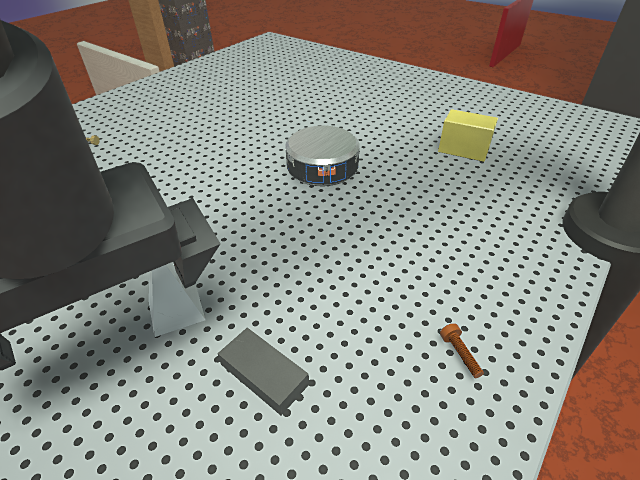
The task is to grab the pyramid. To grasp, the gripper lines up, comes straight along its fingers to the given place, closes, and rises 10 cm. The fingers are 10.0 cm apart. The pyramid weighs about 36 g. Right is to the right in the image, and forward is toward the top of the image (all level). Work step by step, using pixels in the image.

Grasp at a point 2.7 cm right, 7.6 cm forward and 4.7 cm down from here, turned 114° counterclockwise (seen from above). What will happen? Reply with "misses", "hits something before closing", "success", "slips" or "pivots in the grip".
Open fingertips: [149, 252] and [235, 299]
Their height above the table: 1.6 cm
Way in: clear.
The fingers overlap it by 0.2 cm from their tips.
They meet a corner or a slope.
That's too steep for friction to hold.
Answer: slips
